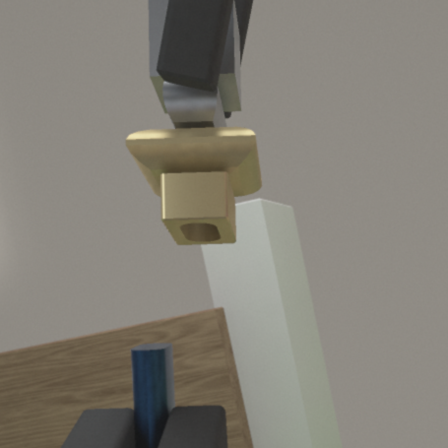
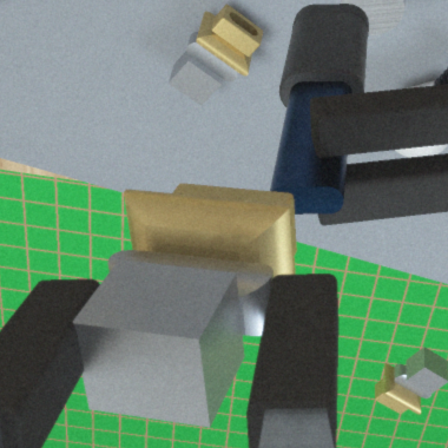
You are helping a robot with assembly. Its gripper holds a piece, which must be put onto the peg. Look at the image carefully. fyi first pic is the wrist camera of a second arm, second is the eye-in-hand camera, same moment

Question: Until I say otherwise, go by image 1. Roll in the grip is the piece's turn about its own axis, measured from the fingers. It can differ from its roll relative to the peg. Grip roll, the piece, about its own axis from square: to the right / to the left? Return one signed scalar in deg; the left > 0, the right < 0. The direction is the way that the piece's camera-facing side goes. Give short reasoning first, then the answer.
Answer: Across its leading end, its midline runs from [168, 233] to [232, 231]
Square in the fingers, that would run from [168, 233] to [232, 231]
So it's rolled about 0°
So: 0
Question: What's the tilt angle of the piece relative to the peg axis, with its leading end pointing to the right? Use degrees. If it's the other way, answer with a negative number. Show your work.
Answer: Leading end at [200, 232]
20 mm back along its center line: [198, 134]
If it were straight, that would be at [196, 129]
The difference has a component of 2.6 px to the right
At about 5.08 px/mm, that's 2.6 / 5.08 = 0.5 mm
Its back end leans asin(0.5 / 20) = 1° that way, so its leading end points to the left
So: -1
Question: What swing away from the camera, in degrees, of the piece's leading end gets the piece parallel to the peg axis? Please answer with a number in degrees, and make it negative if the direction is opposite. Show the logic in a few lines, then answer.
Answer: Leading end at [200, 232]
20 mm back along its center line: [198, 134]
If it were straight, that would be at [196, 129]
The difference has a component of 3.1 px further from the camera
At about 0.85 px/mm, that's 3.1 / 0.85 = 3.6 mm
Its back end leans asin(3.6 / 20) = 10° that way, so its leading end points nearer to the camera
So: +10
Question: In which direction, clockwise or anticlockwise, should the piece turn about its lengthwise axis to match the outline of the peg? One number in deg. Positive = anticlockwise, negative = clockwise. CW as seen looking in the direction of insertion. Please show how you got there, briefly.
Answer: Across its leading end, its midline runs from [168, 233] to [232, 231]
Matched to the peg, that would run from [168, 233] to [232, 231]
So it's rolled about 0°
So: 0
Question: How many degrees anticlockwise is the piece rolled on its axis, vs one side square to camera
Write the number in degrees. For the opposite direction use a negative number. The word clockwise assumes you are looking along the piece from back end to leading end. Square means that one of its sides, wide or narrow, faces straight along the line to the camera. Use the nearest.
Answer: -6
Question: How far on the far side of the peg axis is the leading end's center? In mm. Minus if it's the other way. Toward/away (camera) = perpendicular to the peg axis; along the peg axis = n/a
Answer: +9.0
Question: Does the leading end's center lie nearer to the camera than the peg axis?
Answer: no
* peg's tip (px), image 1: [152, 346]
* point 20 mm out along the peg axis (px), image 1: [147, 239]
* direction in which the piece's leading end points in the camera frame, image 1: [0.03, 1.00, -0.09]
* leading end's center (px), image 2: [238, 217]
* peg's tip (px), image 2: [305, 200]
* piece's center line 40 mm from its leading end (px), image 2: [154, 355]
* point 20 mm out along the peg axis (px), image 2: [297, 255]
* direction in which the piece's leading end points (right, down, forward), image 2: [0.25, -0.52, 0.82]
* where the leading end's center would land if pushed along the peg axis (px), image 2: [251, 161]
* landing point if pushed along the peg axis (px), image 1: [205, 340]
